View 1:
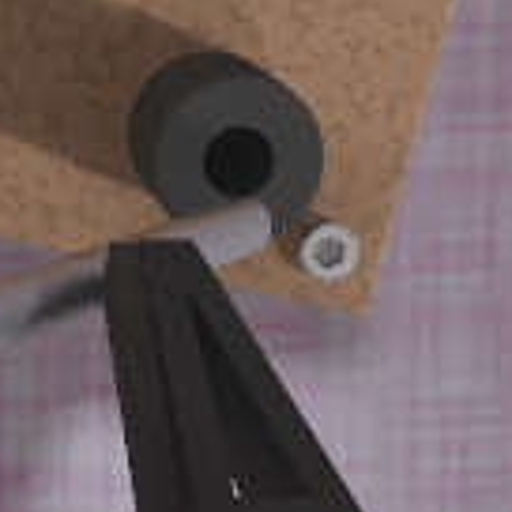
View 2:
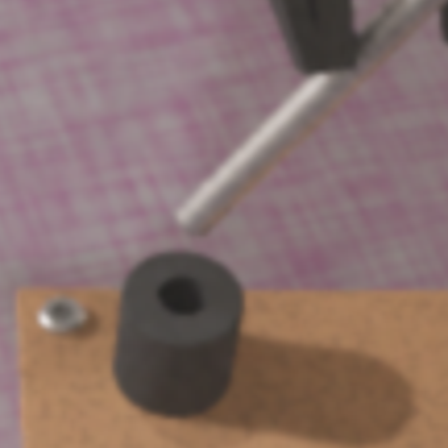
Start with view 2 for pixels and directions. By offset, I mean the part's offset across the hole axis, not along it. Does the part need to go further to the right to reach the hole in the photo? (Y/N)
Y
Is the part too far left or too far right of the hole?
left
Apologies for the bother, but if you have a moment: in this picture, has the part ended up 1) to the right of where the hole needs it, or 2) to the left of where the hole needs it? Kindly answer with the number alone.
2
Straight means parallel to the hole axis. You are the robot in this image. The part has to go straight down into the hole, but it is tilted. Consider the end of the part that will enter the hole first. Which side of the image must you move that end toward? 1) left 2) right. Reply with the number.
2
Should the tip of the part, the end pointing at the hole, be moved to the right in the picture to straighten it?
Yes
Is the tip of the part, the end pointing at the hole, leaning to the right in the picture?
No
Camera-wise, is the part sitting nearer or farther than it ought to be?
farther
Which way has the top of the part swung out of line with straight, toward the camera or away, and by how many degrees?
Away from the camera, 14°
